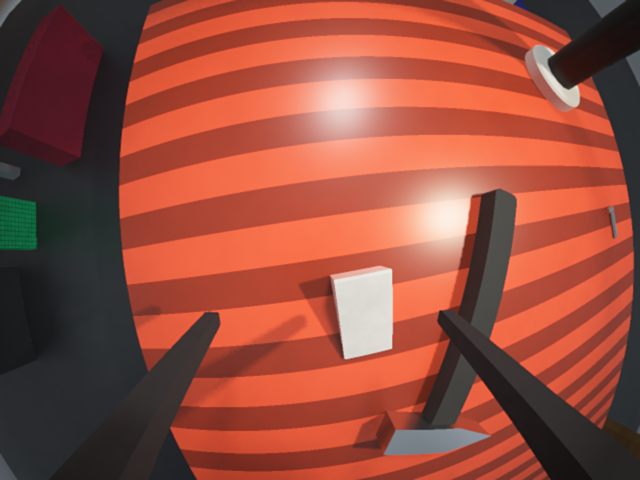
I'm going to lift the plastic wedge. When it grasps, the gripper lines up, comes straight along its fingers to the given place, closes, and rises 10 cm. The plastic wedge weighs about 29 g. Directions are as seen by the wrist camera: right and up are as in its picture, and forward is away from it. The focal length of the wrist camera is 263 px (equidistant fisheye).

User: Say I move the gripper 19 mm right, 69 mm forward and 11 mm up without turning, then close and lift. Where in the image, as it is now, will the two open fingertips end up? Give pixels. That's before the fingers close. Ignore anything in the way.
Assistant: (286, 271) and (421, 270)

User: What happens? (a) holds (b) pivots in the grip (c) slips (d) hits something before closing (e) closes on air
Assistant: a
